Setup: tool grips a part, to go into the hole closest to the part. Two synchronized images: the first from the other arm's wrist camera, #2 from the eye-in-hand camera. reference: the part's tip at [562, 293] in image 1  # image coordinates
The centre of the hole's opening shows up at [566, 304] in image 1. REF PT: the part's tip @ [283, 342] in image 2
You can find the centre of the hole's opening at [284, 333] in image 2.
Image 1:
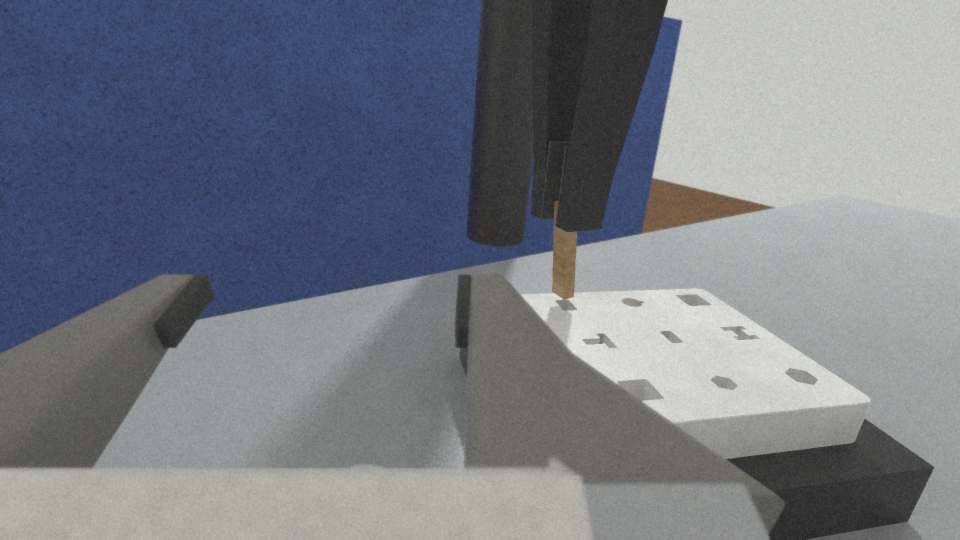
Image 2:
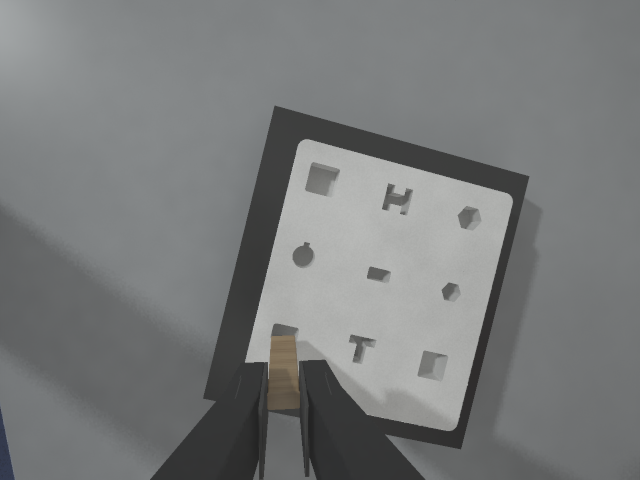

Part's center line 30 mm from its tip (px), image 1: [565, 234]
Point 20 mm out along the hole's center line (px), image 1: [571, 265]
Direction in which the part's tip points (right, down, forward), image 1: [0.03, 0.91, 0.41]
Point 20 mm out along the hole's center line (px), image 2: [285, 347]
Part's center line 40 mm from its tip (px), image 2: [283, 392]
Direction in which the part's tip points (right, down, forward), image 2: [-0.10, -0.15, 0.98]
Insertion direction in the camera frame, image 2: [-0.10, -0.03, 0.99]
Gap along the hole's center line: 0.57 cm
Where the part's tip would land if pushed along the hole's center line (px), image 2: [283, 338]
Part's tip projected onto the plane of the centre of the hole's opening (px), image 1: [561, 304]
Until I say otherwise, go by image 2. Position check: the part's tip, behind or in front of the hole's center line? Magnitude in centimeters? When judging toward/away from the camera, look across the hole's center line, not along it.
Behind, 0.21 cm
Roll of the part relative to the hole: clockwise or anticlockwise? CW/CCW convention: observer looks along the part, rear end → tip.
Anticlockwise
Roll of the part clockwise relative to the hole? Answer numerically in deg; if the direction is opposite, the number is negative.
-14.1
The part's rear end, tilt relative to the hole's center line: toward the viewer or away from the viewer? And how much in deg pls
Away, 6.8°
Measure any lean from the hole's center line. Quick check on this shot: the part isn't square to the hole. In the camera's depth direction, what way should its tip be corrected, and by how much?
Away from the camera, 6.8°
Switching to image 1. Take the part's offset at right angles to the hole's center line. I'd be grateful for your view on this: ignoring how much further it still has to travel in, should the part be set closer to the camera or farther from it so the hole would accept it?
farther
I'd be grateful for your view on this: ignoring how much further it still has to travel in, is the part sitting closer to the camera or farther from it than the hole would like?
closer
